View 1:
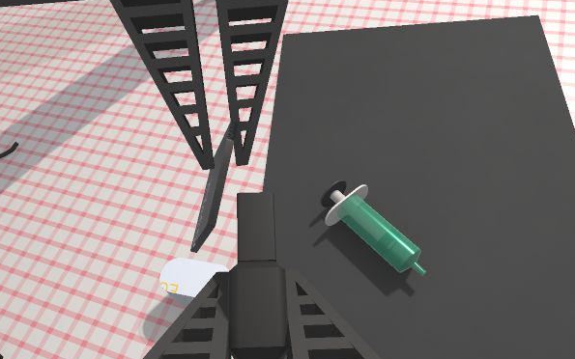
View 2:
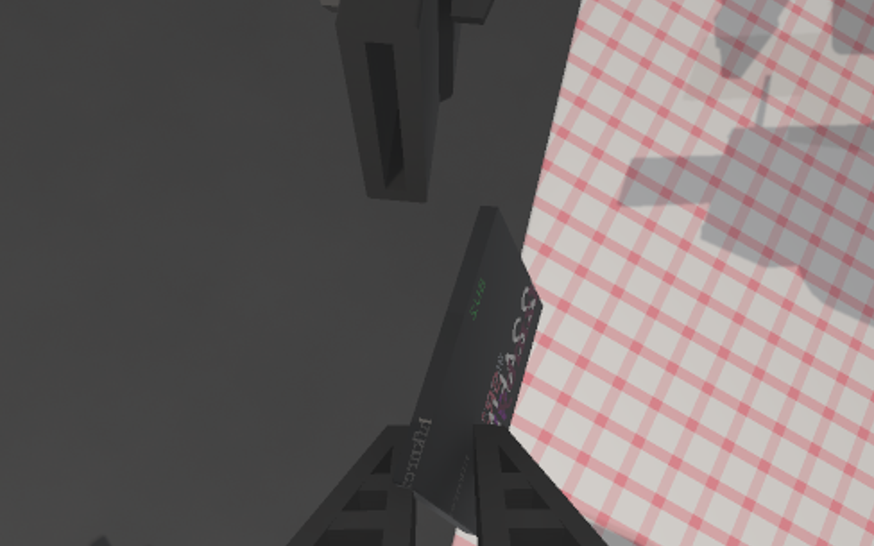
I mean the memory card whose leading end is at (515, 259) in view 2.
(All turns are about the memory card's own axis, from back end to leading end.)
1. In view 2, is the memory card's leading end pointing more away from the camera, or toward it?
Away
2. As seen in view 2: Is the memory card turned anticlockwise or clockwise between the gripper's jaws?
Anticlockwise
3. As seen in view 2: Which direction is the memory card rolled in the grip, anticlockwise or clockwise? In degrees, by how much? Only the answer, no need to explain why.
19° anticlockwise
